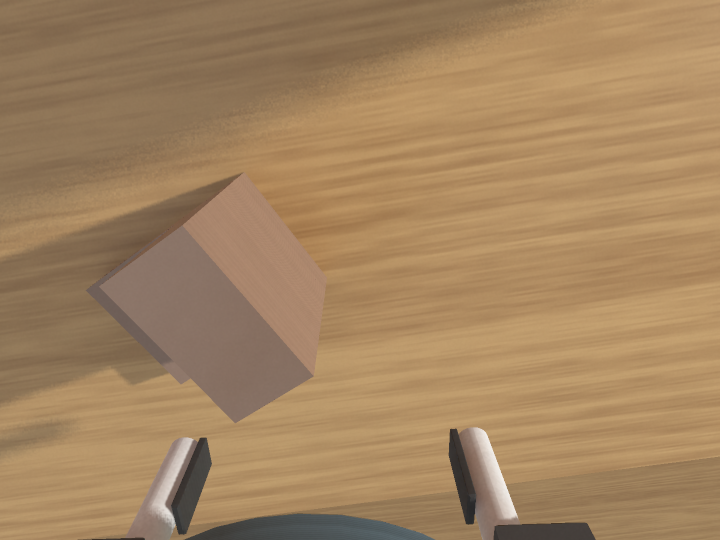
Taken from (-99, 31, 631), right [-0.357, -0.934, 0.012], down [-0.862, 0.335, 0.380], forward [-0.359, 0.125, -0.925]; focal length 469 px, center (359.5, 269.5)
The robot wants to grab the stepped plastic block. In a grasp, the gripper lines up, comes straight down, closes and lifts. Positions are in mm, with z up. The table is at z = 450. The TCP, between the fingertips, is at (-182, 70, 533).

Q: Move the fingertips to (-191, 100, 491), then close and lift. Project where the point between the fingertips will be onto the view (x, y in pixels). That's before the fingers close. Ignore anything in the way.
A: (268, 404)

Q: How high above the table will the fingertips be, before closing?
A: 41 mm

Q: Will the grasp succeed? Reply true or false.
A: false

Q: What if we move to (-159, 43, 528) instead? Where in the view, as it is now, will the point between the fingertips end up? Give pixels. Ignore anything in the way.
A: (393, 334)

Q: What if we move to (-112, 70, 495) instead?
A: (243, 173)
